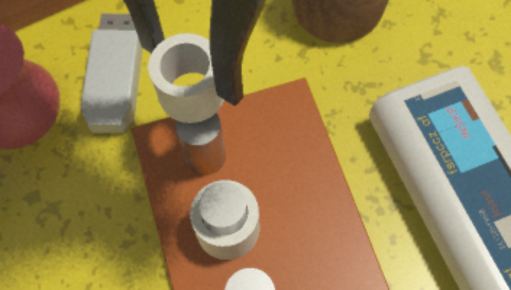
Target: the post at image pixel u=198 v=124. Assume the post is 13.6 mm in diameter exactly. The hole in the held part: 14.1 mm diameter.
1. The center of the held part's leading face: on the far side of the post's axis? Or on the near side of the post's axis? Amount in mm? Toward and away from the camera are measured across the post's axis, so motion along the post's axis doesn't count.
Far side, 9.8 mm
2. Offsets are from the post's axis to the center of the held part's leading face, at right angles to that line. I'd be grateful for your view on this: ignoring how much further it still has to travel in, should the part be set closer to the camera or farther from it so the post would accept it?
closer
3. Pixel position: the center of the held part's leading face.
(192, 93)
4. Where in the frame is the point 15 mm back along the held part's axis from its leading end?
(185, 68)
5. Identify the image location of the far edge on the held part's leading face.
(185, 65)
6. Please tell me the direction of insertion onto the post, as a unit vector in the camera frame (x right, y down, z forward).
[0.02, 0.40, 0.92]
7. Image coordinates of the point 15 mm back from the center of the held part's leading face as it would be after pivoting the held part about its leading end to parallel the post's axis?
(185, 68)
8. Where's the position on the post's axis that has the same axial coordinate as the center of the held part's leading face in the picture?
(197, 121)
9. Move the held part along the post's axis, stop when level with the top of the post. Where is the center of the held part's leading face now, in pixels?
(192, 96)
